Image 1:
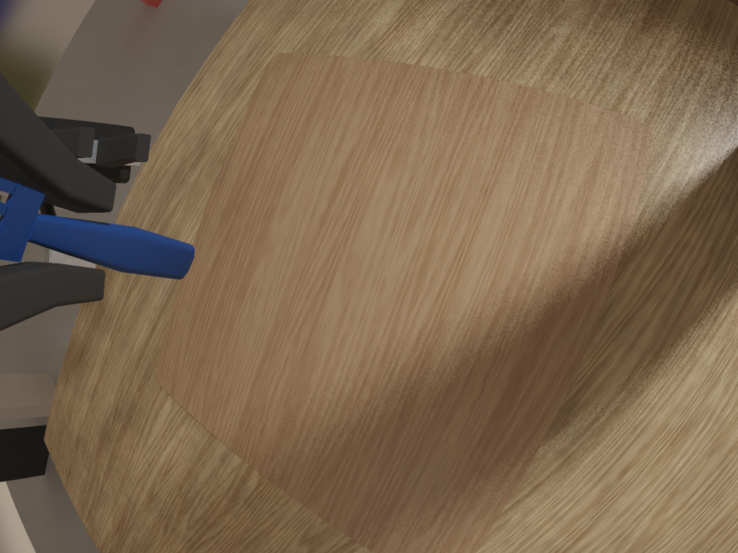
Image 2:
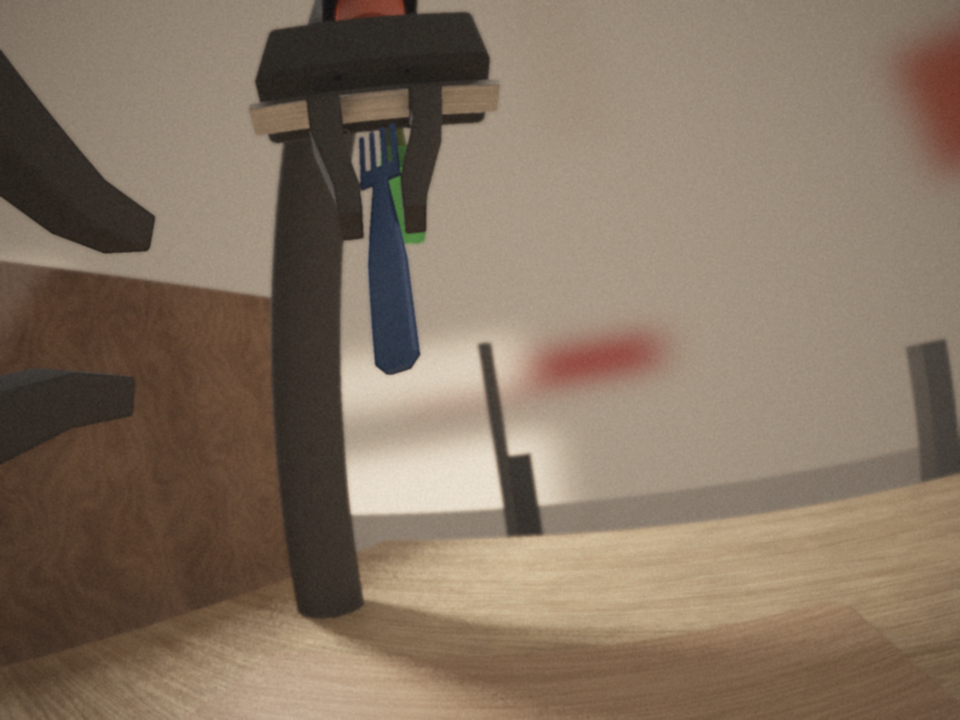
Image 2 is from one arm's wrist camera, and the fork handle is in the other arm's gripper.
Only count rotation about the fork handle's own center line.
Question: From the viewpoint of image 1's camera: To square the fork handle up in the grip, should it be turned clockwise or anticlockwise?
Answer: anticlockwise
